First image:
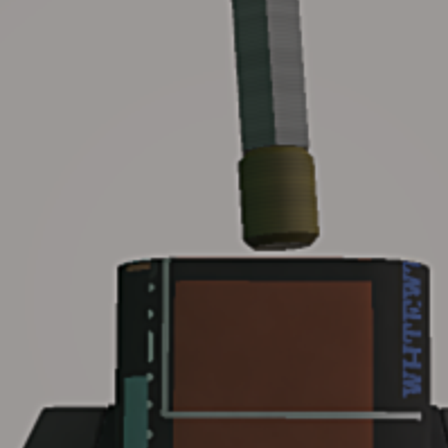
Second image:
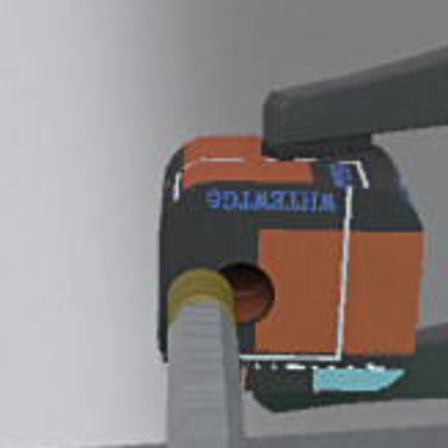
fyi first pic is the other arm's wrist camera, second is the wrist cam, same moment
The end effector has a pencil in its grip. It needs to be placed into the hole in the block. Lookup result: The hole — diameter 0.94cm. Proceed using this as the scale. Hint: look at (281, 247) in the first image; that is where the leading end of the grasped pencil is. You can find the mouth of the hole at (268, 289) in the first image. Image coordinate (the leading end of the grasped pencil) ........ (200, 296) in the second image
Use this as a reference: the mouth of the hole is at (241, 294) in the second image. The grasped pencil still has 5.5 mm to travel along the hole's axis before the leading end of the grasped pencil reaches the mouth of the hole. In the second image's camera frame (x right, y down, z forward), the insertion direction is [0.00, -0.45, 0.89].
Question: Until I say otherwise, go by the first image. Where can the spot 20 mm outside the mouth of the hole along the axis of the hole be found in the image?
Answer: (269, 109)

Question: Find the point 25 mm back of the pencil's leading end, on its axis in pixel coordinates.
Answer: (266, 32)

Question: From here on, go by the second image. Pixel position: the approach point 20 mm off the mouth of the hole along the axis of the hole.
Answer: (244, 345)

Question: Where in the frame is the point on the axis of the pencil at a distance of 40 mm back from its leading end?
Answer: (206, 435)

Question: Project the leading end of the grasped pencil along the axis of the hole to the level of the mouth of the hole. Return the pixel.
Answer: (200, 284)

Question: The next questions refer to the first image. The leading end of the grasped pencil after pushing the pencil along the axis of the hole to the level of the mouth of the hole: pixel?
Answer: (281, 295)

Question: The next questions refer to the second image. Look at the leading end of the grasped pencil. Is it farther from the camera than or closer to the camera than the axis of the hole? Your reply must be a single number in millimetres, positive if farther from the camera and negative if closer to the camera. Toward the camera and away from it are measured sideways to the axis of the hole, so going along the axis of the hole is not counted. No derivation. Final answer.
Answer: -1.8

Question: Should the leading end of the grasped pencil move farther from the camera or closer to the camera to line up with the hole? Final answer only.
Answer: Farther

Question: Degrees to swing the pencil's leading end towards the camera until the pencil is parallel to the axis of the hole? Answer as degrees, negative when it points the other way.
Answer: -4

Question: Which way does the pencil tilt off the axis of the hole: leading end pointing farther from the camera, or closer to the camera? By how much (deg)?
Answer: Closer, 4°

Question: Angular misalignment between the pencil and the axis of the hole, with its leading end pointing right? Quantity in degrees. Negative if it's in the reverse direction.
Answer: -1
